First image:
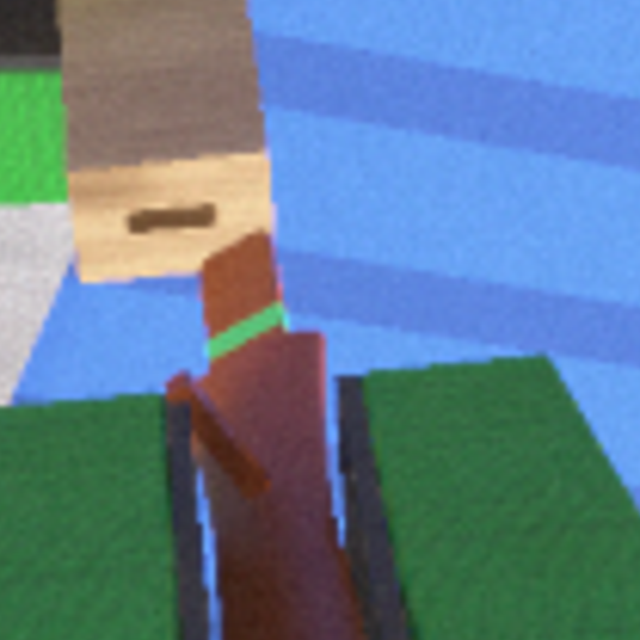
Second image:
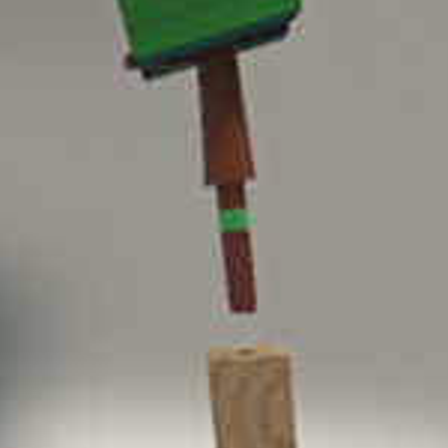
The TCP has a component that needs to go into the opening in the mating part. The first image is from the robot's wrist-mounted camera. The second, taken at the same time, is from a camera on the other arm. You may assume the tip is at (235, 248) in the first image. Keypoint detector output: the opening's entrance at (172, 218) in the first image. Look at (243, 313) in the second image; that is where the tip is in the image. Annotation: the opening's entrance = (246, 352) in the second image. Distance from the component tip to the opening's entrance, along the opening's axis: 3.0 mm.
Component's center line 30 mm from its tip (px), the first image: (287, 627)
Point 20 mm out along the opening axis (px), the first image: (193, 456)
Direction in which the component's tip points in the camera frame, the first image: [-0.03, -0.65, 0.76]
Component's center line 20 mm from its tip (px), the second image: (217, 70)
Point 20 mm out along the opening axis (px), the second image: (223, 106)
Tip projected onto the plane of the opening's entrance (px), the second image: (246, 348)
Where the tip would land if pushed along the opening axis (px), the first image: (231, 215)

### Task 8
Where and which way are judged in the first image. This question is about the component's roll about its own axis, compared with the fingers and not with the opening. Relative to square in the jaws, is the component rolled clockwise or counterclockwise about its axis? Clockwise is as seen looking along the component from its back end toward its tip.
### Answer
Counterclockwise

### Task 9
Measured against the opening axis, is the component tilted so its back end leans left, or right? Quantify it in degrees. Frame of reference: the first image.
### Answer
Right, 0.8°

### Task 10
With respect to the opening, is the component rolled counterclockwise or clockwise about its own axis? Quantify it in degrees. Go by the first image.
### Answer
Counterclockwise, 27.0°

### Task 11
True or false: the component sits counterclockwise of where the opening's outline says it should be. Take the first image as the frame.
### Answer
True.

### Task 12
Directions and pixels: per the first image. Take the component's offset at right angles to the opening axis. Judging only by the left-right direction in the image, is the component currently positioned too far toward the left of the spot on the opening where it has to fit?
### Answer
No

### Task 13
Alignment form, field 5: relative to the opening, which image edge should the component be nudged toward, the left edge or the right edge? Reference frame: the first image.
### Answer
Left edge

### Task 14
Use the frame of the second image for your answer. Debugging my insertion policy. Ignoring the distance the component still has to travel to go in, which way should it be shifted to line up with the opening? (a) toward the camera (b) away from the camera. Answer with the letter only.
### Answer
a

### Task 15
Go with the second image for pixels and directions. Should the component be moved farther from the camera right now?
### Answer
No
